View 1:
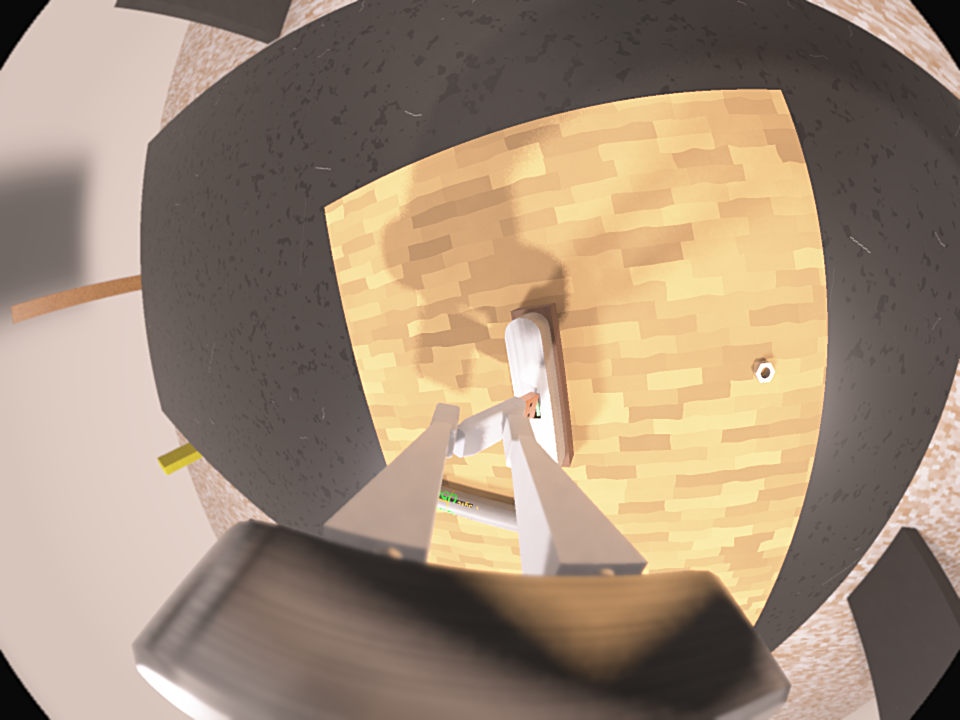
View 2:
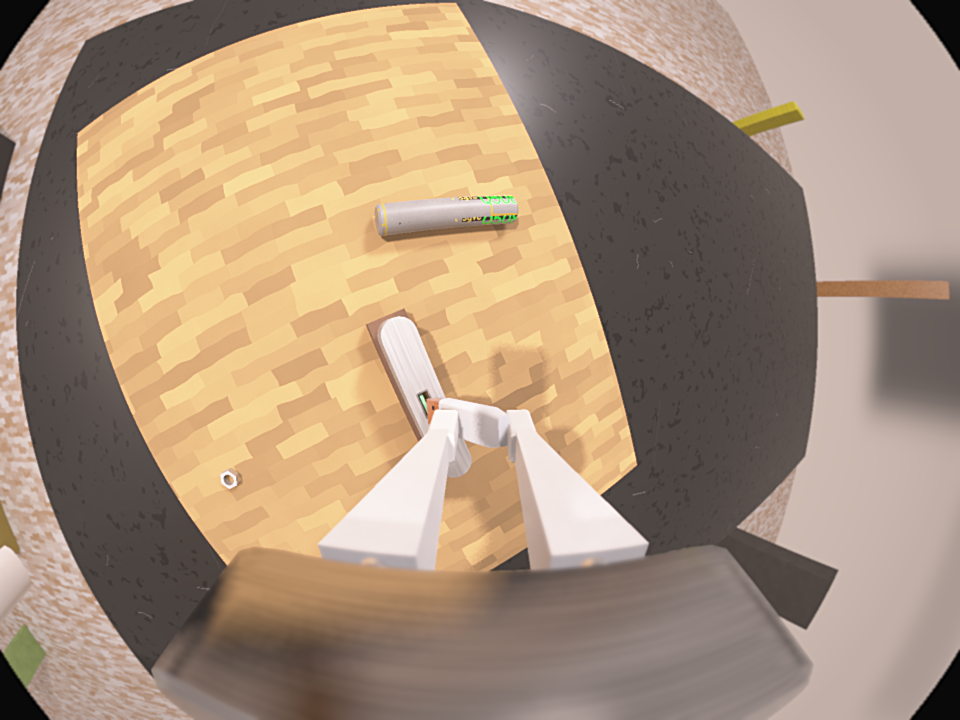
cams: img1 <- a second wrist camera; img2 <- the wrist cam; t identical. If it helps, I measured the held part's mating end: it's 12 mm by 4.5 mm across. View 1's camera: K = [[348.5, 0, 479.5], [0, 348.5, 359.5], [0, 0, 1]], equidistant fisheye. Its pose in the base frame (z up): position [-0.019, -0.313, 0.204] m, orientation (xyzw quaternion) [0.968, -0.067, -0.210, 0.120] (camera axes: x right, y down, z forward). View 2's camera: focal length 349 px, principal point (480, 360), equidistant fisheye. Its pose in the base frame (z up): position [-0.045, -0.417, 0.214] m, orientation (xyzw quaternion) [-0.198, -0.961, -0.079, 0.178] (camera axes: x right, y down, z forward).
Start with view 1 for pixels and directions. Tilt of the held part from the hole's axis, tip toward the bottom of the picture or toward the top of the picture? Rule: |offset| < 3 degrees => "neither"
neither
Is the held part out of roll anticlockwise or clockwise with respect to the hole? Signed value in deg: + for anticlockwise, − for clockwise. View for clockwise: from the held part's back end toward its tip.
-20.8
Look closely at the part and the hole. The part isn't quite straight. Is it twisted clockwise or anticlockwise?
clockwise
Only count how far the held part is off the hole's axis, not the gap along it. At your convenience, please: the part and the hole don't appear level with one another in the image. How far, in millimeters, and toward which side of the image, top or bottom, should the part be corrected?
Toward the bottom, 2.6 mm
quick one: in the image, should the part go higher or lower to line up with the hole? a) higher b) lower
b
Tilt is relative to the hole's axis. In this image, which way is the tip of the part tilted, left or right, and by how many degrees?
Right, 18.1 degrees
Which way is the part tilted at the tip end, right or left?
Right
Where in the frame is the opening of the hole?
(535, 406)
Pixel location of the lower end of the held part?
(532, 404)
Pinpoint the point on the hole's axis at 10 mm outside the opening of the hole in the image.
(529, 415)
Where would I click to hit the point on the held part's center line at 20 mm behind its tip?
(506, 418)
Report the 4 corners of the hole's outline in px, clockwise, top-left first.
(528, 394), (538, 394), (541, 418), (531, 418)
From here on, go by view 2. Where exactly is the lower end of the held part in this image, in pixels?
(431, 411)
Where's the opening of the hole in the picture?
(427, 404)
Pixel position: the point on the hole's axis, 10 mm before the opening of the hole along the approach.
(432, 408)
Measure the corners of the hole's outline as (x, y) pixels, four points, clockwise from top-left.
(417, 394), (426, 390), (436, 413), (427, 418)
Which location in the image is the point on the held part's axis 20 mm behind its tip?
(456, 418)
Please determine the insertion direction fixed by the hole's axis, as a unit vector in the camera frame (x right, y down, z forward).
[-0.37, -0.08, 0.92]
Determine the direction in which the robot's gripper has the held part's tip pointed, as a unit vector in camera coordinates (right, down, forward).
[-0.64, -0.03, 0.77]
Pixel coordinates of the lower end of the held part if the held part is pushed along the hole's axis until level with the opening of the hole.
(429, 409)
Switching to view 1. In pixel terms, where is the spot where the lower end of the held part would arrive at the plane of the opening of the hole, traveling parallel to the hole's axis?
(534, 401)
